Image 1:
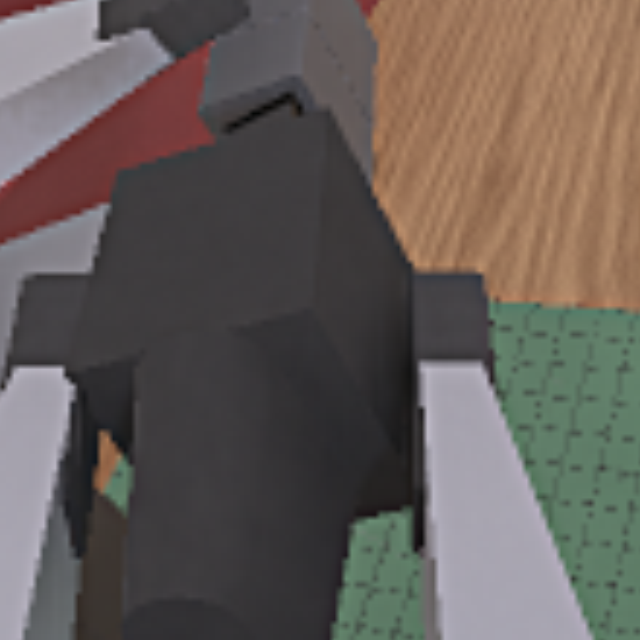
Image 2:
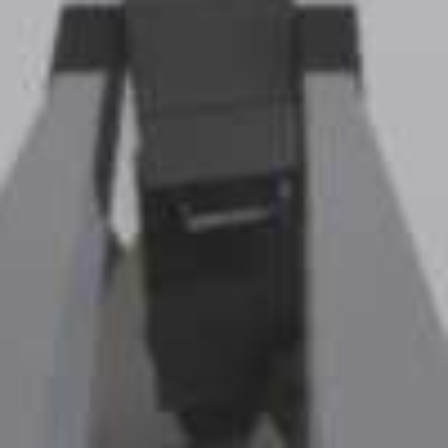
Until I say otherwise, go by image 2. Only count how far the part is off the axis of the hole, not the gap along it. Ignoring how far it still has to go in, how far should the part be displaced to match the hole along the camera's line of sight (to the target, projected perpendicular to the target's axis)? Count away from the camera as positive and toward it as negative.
-0.9 mm

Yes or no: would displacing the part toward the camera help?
Yes

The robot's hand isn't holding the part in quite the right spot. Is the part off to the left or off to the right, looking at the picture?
It's off to the right.

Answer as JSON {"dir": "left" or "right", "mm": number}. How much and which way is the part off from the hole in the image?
{"dir": "right", "mm": 1.4}

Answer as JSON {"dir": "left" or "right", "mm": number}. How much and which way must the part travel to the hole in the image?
{"dir": "left", "mm": 1.4}
